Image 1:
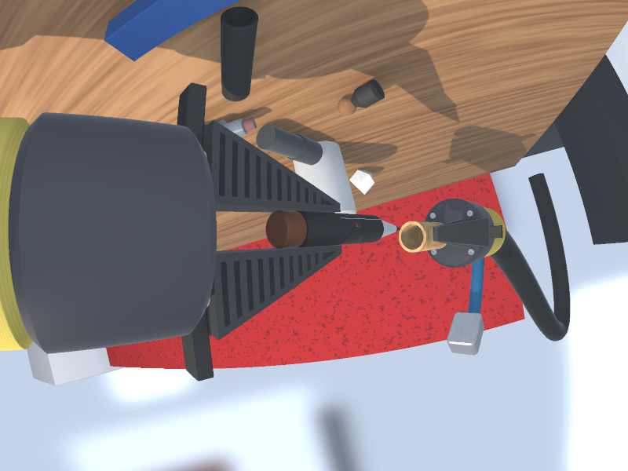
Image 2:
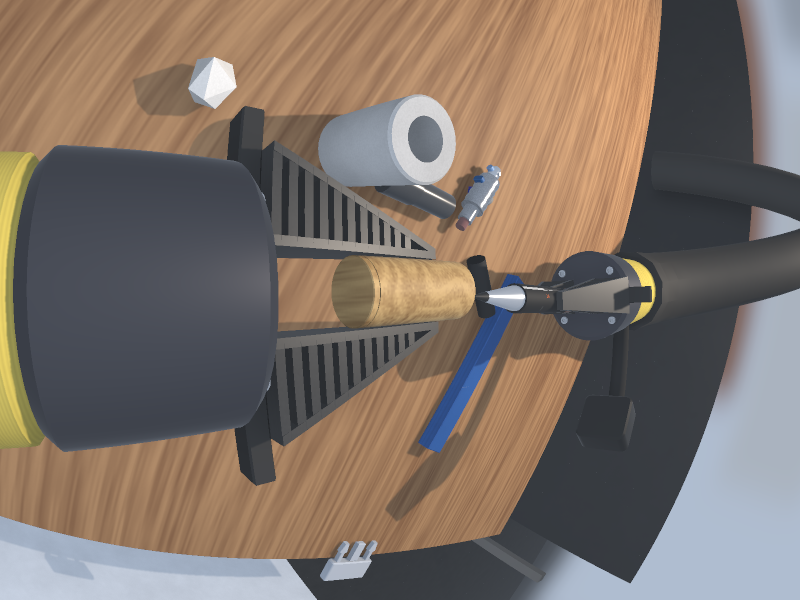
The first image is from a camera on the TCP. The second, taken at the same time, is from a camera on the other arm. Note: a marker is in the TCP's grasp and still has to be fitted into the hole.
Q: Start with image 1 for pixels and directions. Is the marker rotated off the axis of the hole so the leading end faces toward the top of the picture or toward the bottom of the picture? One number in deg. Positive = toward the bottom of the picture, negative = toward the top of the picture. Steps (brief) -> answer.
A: Leading end at (399, 228)
50 mm back along its center line: (348, 228)
If it were straight, that would be at (344, 228)
The difference has a component of 0.2 px toward the bottom of the picture
At about 2.25 px/mm, that's 0.2 / 2.25 = 0.1 mm
Its tail end leans asin(0.1 / 50) = 0° that way
=> 0
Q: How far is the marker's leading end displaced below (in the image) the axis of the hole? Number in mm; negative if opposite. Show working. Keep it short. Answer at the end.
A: Leading end at (399, 228), hole at (412, 236)
Gap along the axis ≈ 19.5 mm
Pushed straight in, it lands at (414, 228)
Its miss has a component of 8.2 px toward the top of the picture
Scale that way ≈ 1.59 px/mm
Offset = 8.2 / 1.59 = 5.2 mm
=> -5.2
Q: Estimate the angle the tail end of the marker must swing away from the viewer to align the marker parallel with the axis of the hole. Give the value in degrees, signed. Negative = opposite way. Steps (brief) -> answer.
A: If it were straight, the marker would be seen about 29° from end-on
It's seen about 27° from end-on
Its tail end leans 29 - 27 = 2° toward the viewer, so its leading end points away from the viewer
=> 2
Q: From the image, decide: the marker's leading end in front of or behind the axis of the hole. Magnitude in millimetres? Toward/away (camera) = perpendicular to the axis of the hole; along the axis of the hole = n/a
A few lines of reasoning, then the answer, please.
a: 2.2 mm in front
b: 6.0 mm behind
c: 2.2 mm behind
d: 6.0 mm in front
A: Image 1: leading end at (399, 228), hole at (412, 236)
Image 2: leading end at (474, 296), hole at (452, 290)
Let g be the gap along the axis, d the offset away from image 1's camera, and s the offset downward in image 1
s ≈ -5.1 mm
In image 1 it looks 6.8 mm out along the axis: 0.46 g + 0.89 d + 0.03 s = 6.8
In image 2 it looks 8.5 mm out along the axis: 0.64 g - 0.03 d + 0.77 s = 8.5
Solving: g = 19.3 mm, d = -2.2 mm
=> a
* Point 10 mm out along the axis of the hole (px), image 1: (404, 237)
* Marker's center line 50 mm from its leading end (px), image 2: (534, 299)
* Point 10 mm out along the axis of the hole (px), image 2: (469, 290)
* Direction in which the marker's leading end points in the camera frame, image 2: [-0.73, -0.02, -0.68]
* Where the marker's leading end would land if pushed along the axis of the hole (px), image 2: (441, 297)
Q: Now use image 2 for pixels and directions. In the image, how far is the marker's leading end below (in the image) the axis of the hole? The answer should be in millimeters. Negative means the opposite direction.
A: 2.3
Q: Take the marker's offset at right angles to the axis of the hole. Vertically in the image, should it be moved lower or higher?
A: Higher
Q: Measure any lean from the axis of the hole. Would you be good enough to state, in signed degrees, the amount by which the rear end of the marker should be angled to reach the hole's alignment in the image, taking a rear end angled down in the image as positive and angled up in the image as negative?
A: -3°
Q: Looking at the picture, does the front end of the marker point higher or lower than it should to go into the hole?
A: higher
